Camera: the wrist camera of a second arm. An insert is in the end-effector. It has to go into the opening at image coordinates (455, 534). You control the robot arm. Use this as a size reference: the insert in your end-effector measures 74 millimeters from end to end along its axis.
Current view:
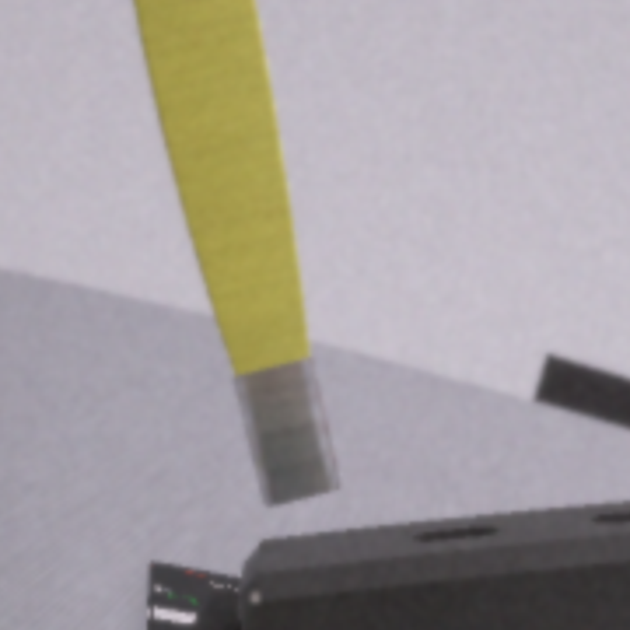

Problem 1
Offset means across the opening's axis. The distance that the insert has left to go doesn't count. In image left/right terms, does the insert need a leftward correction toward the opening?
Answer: No

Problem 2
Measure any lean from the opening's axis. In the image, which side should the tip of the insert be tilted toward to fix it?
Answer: Left

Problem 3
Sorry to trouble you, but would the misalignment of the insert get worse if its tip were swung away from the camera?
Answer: No
